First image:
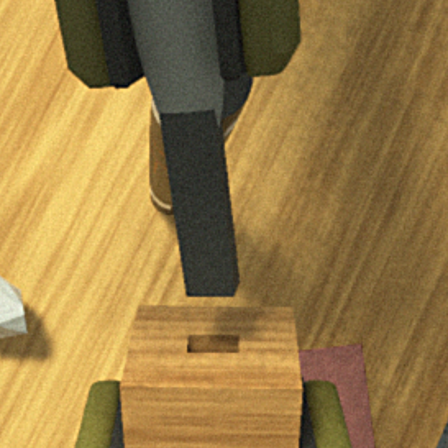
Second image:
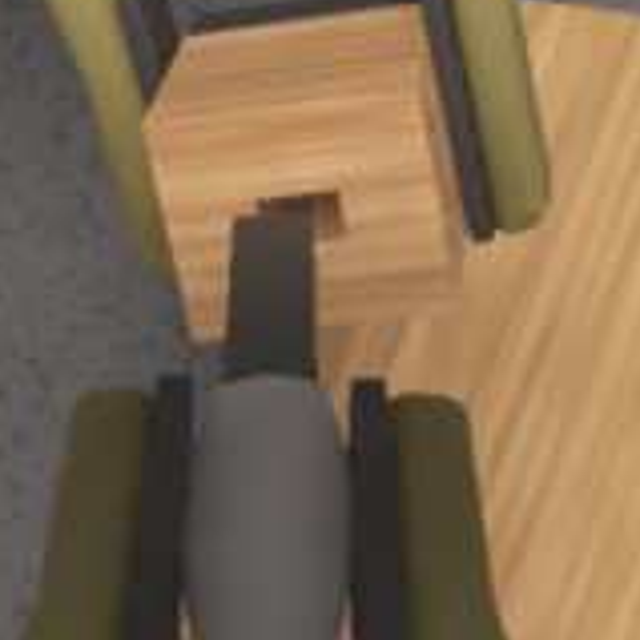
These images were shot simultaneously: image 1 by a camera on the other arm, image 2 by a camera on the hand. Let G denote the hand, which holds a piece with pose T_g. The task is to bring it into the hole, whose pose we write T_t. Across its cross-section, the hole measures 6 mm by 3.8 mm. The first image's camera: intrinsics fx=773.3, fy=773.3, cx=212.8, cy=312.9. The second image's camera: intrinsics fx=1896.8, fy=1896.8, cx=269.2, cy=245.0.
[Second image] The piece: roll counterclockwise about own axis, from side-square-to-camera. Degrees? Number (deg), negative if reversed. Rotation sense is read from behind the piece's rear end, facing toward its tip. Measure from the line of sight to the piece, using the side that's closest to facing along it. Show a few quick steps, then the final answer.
Across its tip, its midline runs from [233, 236] to [314, 234]
Square to the camera, that would run from [233, 234] to [314, 236]
So it's rolled about 3° counterclockwise
Final answer: 3

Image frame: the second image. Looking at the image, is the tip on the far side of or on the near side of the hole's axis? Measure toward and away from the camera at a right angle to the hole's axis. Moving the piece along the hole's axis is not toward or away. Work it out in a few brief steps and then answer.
The second image: tip at [274, 235], hole at [301, 219]
The first image: tip at [213, 290], hole at [213, 343]
Let g be the gap along the axis, d the offset away from the second image's camera, and s the offset to the right in the second image
s ≈ -1.5 mm
In the second image it looks 1.5 mm out along the axis: 0.45 g + 0.89 d + 0.01 s = 1.5
In the first image it looks 5.7 mm out along the axis: 0.84 g + 0.48 d + 0.25 s = 5.7
Solving: g = 8.8 mm, d = -2.7 mm
Final answer: Near side

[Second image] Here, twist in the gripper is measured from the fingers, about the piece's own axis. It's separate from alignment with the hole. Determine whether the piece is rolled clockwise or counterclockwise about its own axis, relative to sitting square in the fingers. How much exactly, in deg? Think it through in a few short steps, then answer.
Across its tip, its midline runs from [233, 236] to [314, 234]
Square in the fingers, that would run from [233, 234] to [314, 236]
So it's rolled about 3° counterclockwise
Final answer: Counterclockwise, 3°

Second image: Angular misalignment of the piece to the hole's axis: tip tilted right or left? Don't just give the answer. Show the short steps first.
Tip at [274, 235]
30 mm back along its center line: [268, 507]
If it were straight, that would be at [195, 489]
The difference has a component of 75.3 px right
At about 19.23 px/mm, that's 75.3 / 19.23 = 3.9 mm
Its rear end leans asin(3.9 / 30) = 7° that way, so its tip points left
Final answer: Left

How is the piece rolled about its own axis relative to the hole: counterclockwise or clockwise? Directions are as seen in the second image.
Clockwise

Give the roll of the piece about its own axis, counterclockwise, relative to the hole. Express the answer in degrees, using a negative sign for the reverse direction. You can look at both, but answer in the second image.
-10
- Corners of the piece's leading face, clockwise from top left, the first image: [192, 284], [240, 283], [235, 296], [186, 297]
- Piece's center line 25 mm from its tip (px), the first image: [181, 49]
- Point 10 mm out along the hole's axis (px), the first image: [213, 267]
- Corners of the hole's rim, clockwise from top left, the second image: [254, 200], [338, 189], [347, 238], [265, 248]
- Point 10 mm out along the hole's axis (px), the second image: [282, 284]
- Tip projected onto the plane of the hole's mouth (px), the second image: [291, 180]
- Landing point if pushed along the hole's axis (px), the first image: [213, 358]

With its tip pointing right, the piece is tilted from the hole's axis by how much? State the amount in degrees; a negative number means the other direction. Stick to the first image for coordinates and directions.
7

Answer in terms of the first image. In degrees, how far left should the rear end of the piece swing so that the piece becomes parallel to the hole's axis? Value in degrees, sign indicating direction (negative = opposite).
-7
